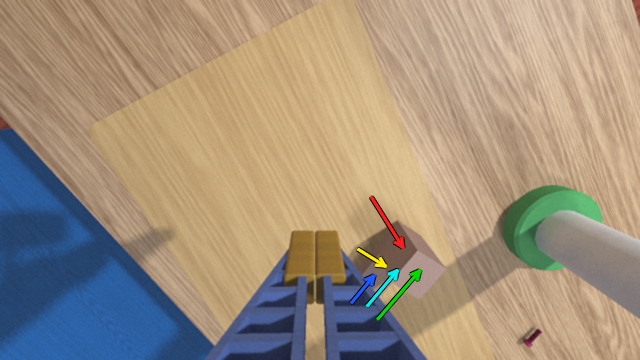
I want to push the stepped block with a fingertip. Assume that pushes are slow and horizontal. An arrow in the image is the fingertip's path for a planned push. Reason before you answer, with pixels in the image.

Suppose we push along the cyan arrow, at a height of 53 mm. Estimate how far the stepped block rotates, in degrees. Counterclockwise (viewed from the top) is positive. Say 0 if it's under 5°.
Center of mass: (399, 260)
Path: (367, 305) to (397, 270)
Looking along the push, its line passes 12 mm left of the center of mass.
Pushing on the left turns it clockwise.
Answer: -11
